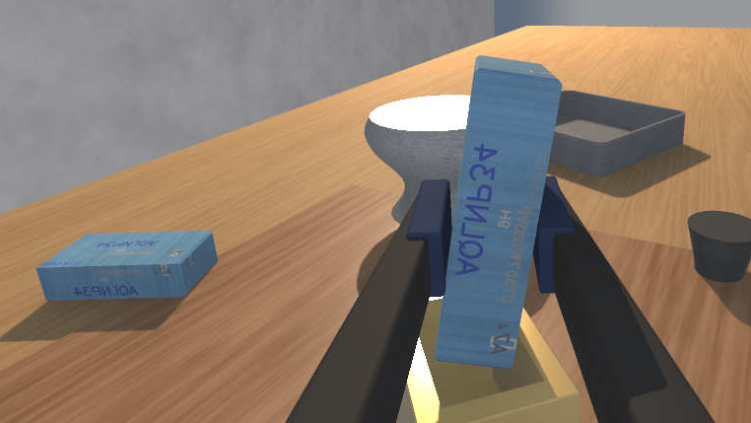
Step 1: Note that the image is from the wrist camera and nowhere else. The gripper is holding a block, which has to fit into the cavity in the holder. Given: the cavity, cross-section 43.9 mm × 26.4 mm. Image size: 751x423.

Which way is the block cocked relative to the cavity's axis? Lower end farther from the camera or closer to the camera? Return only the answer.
closer
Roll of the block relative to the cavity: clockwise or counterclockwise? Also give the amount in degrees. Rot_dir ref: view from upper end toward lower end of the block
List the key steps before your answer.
Across its lower end, its midline runs from [442, 322] to [504, 329]
Matched to the cavity, that would run from [443, 327] to [502, 324]
So it's rolled about 17° clockwise
Answer: 17 degrees clockwise
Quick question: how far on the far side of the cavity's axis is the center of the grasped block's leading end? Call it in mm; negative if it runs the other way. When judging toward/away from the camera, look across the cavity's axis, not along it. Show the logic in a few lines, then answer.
Lower end at [473, 325], cavity at [469, 339]
Gap along the axis ≈ 3.0 mm
Pushed straight in, it lands at [474, 334]
Its miss has a component of 3.9 px farther from the camera
Scale that way ≈ 2.29 px/mm
Offset = 3.9 / 2.29 = 1.7 mm
Answer: +1.7
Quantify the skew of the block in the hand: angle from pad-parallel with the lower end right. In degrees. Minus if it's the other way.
-10
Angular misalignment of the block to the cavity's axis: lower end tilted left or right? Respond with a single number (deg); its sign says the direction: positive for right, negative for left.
-10
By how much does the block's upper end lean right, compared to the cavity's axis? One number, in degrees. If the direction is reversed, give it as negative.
+10
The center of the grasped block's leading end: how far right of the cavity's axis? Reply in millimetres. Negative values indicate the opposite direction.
+1.3
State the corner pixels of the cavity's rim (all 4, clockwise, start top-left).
[408, 305], [490, 288], [544, 380], [441, 408]
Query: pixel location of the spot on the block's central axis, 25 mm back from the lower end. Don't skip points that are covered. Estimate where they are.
[486, 243]
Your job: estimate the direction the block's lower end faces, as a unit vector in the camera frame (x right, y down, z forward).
[-0.14, 0.96, 0.23]
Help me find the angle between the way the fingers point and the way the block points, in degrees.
94
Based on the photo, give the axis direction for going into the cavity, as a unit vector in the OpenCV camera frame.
[0.03, 0.95, 0.31]
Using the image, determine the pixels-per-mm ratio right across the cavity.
3.6
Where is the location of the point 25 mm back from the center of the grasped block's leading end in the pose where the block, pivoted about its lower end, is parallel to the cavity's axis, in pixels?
[470, 246]
